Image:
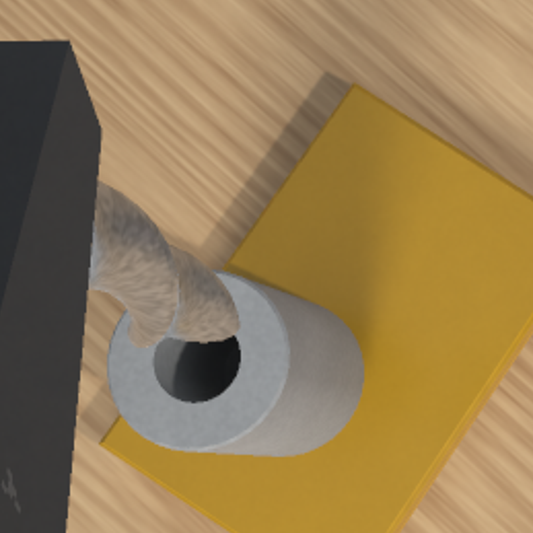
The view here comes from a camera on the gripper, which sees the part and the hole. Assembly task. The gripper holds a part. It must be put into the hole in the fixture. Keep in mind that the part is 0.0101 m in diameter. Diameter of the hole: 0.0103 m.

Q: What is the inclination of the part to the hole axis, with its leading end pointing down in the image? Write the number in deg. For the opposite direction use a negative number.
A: 6
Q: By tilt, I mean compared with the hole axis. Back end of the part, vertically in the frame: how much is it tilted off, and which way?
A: 6°, up
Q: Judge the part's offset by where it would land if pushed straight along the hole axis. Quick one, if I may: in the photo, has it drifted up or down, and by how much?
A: Up, 4.0 mm
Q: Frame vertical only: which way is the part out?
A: Toward the top
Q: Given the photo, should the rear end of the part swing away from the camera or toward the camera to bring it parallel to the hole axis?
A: Away
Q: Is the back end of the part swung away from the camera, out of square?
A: No
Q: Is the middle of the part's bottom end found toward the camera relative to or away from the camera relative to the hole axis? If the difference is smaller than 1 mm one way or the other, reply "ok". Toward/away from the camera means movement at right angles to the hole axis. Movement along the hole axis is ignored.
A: Toward
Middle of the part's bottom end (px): (190, 319)
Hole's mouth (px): (197, 359)
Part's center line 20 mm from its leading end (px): (136, 280)
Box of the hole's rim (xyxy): [153, 316, 240, 402]
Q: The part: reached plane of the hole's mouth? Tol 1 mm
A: No
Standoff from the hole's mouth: 28.9 mm
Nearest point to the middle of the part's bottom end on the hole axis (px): (95, 338)
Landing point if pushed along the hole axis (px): (278, 342)
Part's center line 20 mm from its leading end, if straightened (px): (111, 298)
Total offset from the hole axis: 9.6 mm
